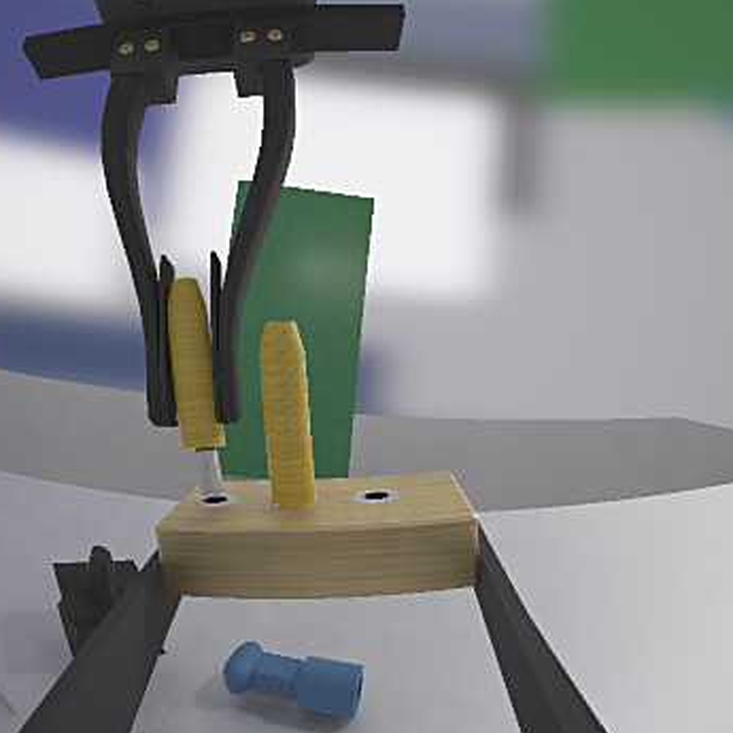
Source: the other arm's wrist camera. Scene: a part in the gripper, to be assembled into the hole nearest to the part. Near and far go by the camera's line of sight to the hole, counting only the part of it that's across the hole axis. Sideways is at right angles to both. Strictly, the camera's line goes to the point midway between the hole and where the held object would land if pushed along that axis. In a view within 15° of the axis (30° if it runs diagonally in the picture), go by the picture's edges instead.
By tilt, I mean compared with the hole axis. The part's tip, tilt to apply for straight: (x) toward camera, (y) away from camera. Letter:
y
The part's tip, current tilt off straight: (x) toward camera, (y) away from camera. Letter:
x
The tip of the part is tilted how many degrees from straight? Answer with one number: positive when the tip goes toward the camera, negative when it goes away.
+15°
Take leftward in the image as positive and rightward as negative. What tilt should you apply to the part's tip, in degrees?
4°
